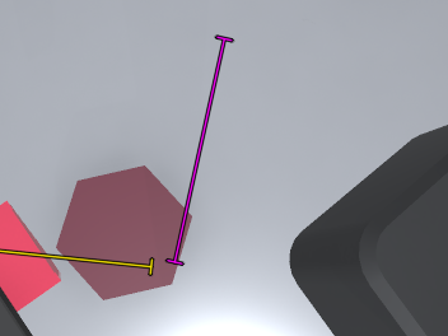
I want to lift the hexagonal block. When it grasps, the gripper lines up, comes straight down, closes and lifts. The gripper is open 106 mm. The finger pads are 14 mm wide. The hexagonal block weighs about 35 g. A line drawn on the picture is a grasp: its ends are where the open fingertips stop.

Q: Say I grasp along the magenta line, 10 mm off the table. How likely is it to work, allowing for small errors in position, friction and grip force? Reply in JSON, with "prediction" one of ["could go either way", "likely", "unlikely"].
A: {"prediction": "unlikely"}
